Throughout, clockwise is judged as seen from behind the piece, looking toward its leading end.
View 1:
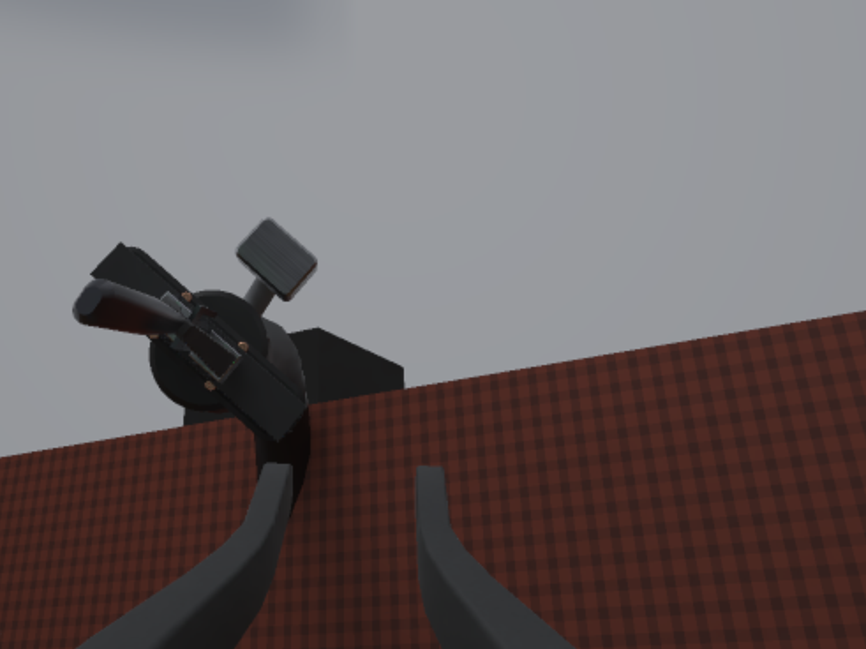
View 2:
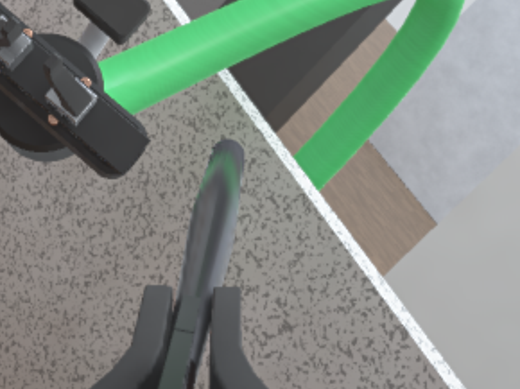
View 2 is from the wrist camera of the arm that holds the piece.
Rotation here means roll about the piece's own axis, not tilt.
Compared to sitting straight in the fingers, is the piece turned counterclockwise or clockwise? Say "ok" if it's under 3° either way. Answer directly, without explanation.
clockwise
